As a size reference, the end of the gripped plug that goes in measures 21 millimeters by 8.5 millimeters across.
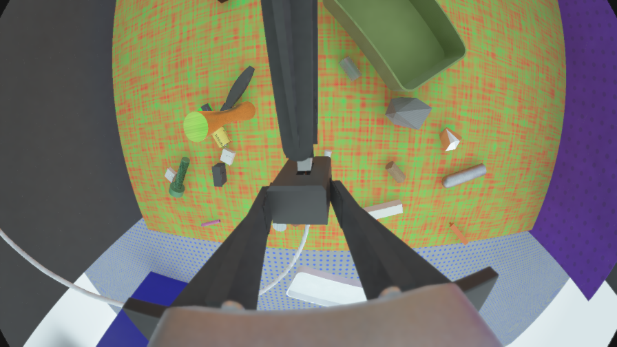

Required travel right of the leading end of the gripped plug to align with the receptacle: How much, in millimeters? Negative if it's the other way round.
-0.5

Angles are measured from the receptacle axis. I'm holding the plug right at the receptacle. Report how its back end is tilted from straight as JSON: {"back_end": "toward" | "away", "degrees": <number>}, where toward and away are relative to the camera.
{"back_end": "toward", "degrees": 6}

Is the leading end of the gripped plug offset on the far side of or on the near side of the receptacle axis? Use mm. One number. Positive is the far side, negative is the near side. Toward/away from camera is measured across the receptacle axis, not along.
3.4
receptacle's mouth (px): (305, 168)
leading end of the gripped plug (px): (305, 163)
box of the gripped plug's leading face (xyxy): [298, 157, 312, 171]
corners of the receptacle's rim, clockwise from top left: (301, 163), (314, 162), (309, 174), (295, 174)
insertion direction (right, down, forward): [0.08, 0.92, 0.38]
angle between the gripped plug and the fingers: 0 degrees
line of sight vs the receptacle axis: 69 degrees
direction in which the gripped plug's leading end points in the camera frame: [0.06, 0.88, 0.48]
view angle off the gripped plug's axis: 64 degrees
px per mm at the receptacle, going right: 1.5
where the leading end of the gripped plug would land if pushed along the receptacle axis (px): (306, 166)
